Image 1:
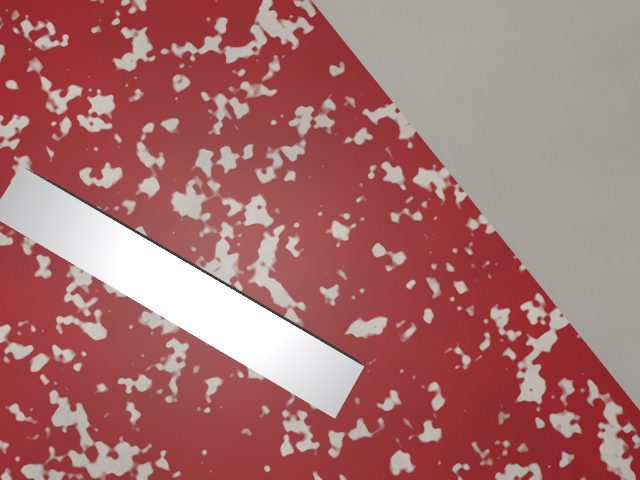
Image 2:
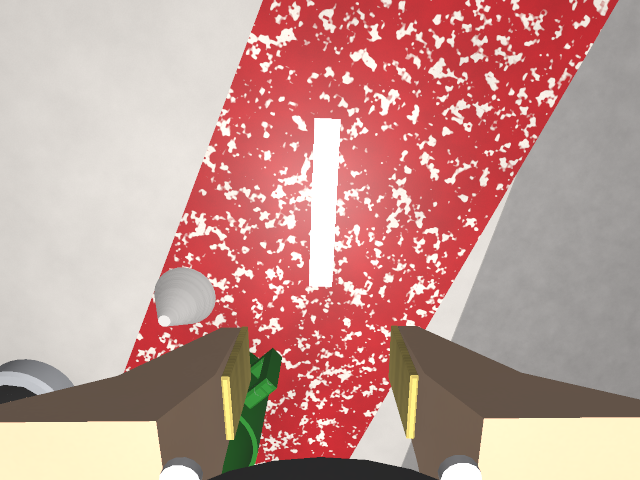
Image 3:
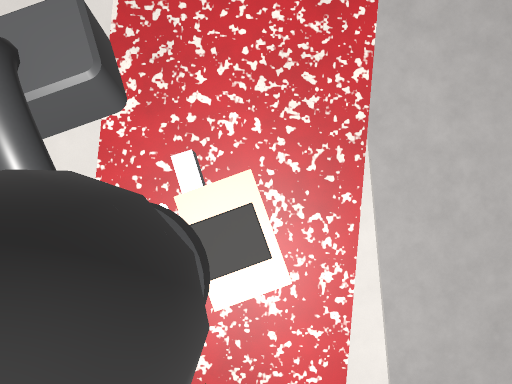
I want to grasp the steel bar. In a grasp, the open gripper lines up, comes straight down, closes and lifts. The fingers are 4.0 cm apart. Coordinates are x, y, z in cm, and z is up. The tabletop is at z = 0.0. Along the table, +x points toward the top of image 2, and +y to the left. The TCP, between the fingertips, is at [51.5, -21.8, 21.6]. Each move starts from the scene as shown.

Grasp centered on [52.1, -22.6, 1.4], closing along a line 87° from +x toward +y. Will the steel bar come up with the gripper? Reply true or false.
true

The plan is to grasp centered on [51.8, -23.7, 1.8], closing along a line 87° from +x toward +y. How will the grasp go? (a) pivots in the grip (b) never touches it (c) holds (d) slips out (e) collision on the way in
e

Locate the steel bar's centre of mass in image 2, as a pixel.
[323, 204]

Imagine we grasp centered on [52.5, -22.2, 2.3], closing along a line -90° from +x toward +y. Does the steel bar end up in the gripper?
Yes

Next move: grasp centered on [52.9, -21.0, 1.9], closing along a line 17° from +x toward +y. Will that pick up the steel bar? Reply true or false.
false

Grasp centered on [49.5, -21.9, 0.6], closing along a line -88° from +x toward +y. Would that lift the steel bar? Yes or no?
Yes

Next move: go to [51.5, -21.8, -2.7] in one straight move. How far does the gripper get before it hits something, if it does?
About 21.8 cm

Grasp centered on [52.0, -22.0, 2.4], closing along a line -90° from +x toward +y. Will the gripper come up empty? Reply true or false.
false

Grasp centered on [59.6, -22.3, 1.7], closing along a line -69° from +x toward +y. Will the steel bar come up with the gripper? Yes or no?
No

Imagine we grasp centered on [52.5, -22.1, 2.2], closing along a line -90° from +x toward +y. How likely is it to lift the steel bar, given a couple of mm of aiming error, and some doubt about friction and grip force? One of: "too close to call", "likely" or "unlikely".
likely

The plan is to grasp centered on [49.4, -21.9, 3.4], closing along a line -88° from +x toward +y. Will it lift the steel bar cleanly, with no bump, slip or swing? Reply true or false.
false

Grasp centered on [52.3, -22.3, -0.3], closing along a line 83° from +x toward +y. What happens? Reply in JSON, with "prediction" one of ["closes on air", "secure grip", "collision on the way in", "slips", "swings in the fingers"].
{"prediction": "collision on the way in"}
